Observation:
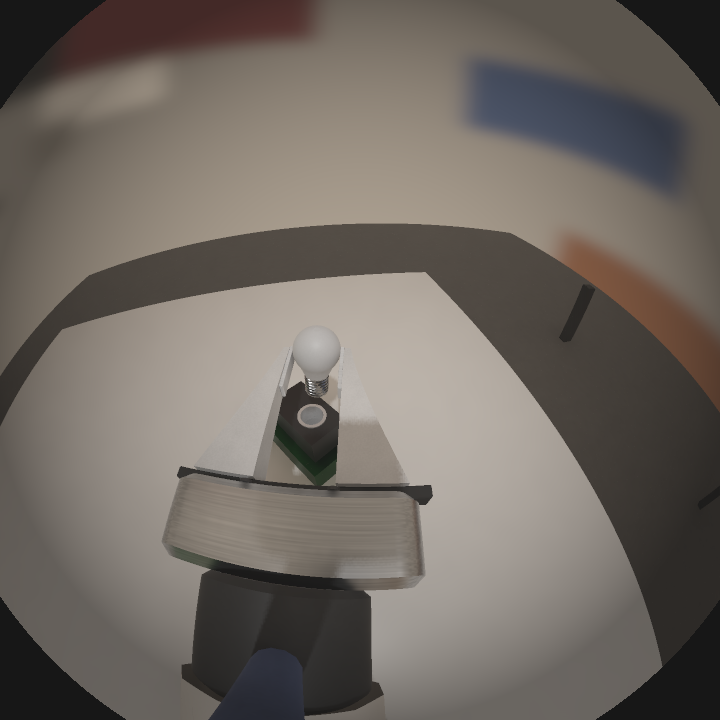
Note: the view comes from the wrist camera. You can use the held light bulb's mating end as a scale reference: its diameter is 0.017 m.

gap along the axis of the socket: 31 mm
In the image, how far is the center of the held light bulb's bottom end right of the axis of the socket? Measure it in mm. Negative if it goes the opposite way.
7
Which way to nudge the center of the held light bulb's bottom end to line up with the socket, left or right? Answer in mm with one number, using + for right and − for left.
-7
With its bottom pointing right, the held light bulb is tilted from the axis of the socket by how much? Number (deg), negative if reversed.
-5
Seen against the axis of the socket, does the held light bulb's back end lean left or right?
right
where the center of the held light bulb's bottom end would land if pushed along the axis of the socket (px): (320,414)
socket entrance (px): (311,415)
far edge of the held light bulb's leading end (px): (315,381)
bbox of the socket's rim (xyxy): [300, 406, 323, 424]
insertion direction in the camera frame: [-0.03, 0.76, 0.65]
